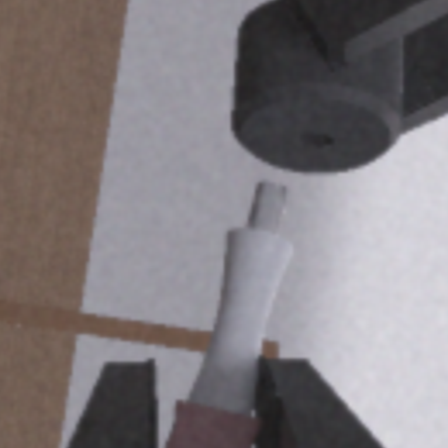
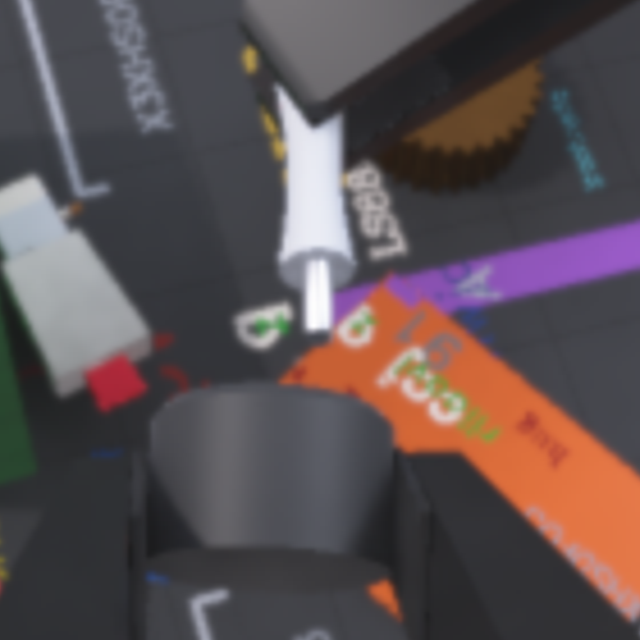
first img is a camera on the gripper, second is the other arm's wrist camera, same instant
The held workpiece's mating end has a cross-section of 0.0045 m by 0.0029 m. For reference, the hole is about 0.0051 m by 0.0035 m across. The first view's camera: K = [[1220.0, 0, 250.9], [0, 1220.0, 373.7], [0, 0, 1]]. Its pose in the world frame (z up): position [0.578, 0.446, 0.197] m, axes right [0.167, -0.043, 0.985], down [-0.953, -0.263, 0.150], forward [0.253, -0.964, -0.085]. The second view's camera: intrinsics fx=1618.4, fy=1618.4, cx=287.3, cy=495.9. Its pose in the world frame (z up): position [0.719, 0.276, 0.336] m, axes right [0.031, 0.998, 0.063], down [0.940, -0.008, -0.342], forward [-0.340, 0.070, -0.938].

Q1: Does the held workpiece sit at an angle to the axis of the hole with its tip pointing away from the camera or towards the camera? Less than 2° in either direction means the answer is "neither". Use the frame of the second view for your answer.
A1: Towards
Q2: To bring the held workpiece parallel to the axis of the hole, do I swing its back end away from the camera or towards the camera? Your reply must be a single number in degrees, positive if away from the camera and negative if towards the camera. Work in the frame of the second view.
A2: -9
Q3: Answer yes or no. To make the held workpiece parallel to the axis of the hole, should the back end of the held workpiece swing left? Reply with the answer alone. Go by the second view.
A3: No
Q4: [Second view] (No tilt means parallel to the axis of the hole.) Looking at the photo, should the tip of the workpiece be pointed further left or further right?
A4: It should be pointed further left.
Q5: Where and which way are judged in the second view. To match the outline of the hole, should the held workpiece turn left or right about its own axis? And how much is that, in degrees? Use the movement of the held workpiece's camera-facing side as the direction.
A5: 0°
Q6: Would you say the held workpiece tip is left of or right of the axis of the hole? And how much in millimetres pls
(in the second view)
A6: 5 mm right
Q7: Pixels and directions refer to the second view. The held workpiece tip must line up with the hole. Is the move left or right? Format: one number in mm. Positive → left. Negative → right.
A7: +5
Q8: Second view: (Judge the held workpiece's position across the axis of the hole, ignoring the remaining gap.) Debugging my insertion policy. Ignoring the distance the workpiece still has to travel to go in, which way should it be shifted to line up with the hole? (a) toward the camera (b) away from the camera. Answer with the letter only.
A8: a
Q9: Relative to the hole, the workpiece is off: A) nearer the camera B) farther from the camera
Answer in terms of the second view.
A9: B
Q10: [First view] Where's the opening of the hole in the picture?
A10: [315, 140]
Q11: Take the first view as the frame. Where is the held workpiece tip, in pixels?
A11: [272, 187]
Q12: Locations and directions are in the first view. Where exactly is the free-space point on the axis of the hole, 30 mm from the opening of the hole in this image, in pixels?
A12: [306, 336]
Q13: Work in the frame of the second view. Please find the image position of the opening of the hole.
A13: [268, 415]
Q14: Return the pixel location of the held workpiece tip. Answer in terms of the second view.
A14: [319, 337]
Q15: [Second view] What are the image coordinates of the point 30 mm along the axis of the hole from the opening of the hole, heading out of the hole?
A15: [279, 140]
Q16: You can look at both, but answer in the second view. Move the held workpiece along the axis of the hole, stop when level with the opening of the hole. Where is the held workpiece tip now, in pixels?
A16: [316, 432]
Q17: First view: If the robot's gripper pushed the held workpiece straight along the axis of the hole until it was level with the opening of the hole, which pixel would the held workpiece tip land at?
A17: [276, 120]
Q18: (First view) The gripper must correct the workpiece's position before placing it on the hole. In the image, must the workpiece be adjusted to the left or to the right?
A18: To the right
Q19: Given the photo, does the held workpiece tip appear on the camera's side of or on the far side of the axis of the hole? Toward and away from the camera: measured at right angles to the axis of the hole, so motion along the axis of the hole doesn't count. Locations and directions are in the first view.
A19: Camera's side
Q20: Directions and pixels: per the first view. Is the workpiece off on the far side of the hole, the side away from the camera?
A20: No
